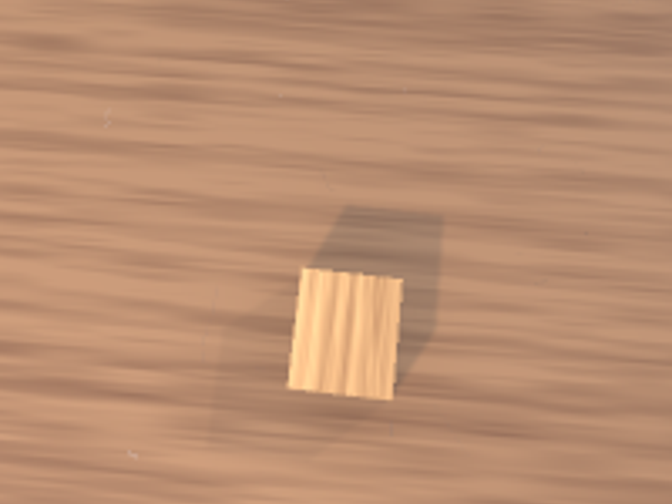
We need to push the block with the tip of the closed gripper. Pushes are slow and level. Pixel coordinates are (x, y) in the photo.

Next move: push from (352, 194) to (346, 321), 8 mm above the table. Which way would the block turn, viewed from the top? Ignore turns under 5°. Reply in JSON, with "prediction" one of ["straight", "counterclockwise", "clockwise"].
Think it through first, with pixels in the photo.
In the photo, it goes mostly down.
The center of mass is at (345, 334).
The push's line passes through the center of mass.
Pushing down, through the center of mass, slides it with almost no turn.
Answer: {"prediction": "straight"}
